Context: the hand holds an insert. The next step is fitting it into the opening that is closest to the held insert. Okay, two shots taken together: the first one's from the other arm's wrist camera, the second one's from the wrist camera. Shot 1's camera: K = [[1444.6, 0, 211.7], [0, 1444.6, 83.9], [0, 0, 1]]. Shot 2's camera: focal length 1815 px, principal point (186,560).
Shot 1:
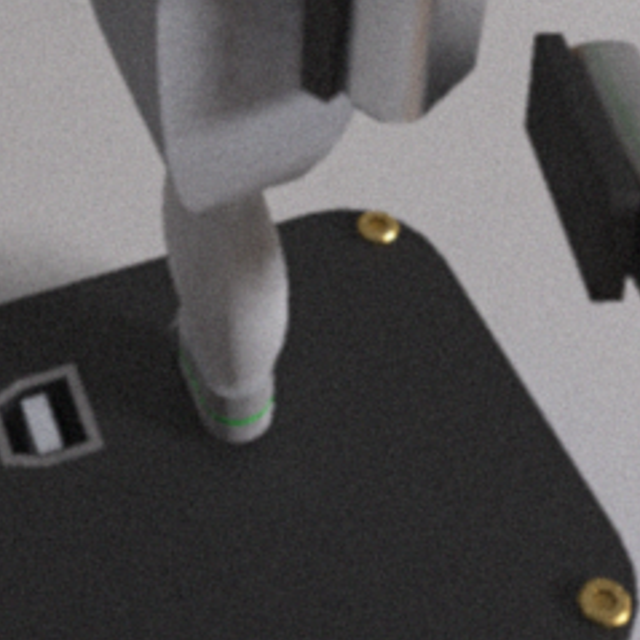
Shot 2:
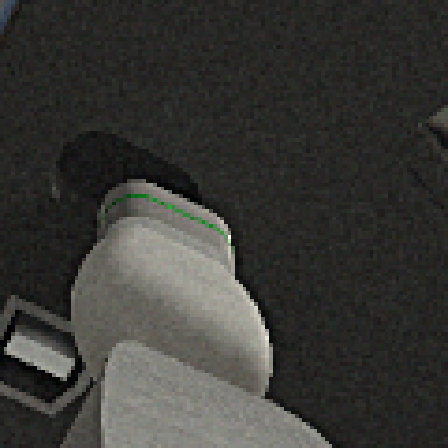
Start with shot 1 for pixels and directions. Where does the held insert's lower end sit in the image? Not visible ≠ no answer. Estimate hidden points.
(225,389)

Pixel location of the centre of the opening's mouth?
(216,364)

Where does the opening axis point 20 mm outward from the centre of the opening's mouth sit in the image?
(217,236)

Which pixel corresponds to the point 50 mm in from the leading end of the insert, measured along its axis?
(218,31)

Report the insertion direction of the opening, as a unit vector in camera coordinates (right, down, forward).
[0.00, 0.72, 0.70]

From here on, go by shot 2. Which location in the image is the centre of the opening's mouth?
(126,192)

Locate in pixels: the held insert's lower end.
(165,227)

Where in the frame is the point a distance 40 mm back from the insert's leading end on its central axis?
(177,440)

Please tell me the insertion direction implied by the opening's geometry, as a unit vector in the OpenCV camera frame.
[-0.01, -0.49, 0.87]

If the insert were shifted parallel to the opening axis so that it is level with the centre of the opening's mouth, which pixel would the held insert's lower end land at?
(165,220)

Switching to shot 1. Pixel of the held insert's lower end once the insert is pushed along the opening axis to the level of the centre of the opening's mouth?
(225,400)

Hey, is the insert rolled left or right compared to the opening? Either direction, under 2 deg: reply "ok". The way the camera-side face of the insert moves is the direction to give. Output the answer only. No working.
ok

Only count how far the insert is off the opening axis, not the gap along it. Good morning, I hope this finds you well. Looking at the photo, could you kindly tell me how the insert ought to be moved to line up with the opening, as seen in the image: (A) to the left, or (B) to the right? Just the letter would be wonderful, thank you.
A

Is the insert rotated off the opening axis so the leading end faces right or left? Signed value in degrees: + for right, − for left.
1

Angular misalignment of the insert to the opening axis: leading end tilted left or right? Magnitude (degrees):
right, 1 deg

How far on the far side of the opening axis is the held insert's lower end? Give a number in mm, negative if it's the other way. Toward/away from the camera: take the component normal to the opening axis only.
-4.3

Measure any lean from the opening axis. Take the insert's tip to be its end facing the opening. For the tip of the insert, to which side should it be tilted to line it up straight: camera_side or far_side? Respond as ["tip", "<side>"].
["tip", "camera_side"]
